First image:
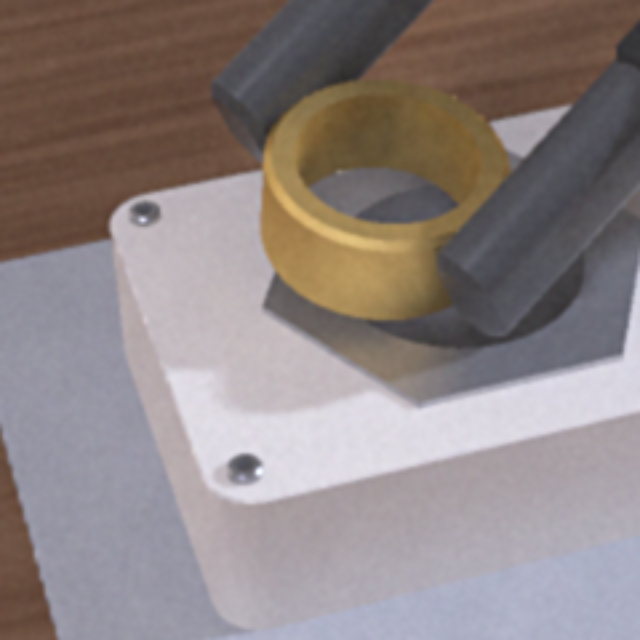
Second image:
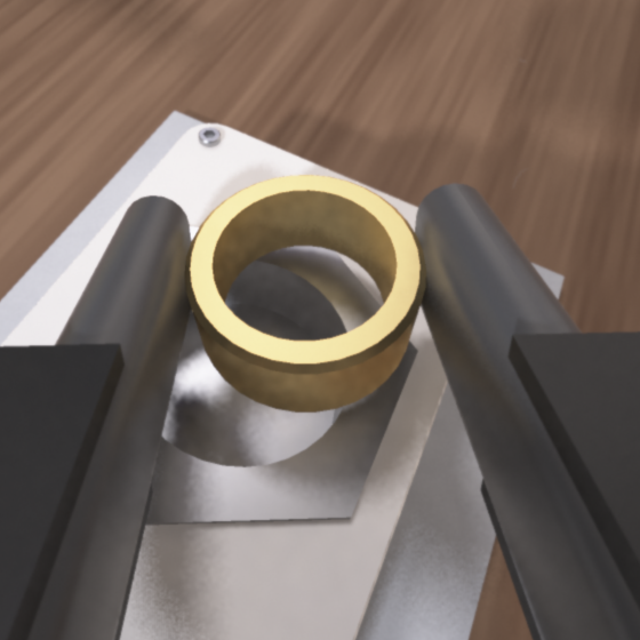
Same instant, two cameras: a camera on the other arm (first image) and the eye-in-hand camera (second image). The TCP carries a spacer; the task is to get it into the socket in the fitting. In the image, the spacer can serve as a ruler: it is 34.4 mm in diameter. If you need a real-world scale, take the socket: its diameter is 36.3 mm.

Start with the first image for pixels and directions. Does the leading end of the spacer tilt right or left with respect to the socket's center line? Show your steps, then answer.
Leading end at (379, 230)
10 mm back along its center line: (385, 181)
If it were straight, that would be at (379, 176)
The difference has a component of 6.2 px right
At about 7.14 px/mm, that's 6.2 / 7.14 = 0.9 mm
Its tail end leans asin(0.9 / 10) = 5° that way, so its leading end points left
Answer: Left

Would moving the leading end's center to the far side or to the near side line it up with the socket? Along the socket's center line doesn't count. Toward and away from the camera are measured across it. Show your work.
The first image: leading end at (379, 230), socket at (457, 262)
The second image: leading end at (303, 310), socket at (241, 352)
Let g be the gap along the axis, d the offset away from the first image's camera, and s the offset to the right in the first image
s ≈ -11.2 mm
In the first image it looks 4.3 mm out along the axis: 0.76 g + 0.65 d + 0.02 s = 4.3
In the second image it looks 7.7 mm out along the axis: 0.42 g - 0.61 d - 0.67 s = 7.7
Solving: g = 3.9 mm, d = 2.4 mm
Answer: Near side

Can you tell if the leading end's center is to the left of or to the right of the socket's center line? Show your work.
Leading end at (379, 230), socket at (457, 262)
Gap along the axis ≈ 3.9 mm
Pushed straight in, it lands at (379, 251)
Its miss has a component of 77.8 px left
Scale that way ≈ 6.96 px/mm
Offset = 77.8 / 6.96 = 11.2 mm
Answer: Left

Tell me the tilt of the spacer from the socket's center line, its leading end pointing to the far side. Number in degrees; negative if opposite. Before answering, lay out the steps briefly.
If it were straight, the spacer would be seen about 50° from end-on
It's seen about 44° from end-on
Its tail end leans 50 - 44 = 6° to the near side, so its leading end points to the far side
Answer: 6
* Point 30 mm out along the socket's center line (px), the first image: (461, 92)
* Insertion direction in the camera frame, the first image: [0.03, 0.77, 0.63]
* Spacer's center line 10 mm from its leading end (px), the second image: (303, 276)
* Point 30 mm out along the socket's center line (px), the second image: (253, 244)
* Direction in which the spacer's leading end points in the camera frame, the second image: [0.07, 0.56, 0.82]
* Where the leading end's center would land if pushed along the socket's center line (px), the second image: (300, 321)

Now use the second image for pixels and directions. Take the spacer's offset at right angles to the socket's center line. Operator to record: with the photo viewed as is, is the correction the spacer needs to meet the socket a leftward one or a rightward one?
Leftward

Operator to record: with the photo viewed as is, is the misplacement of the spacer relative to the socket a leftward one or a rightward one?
Rightward
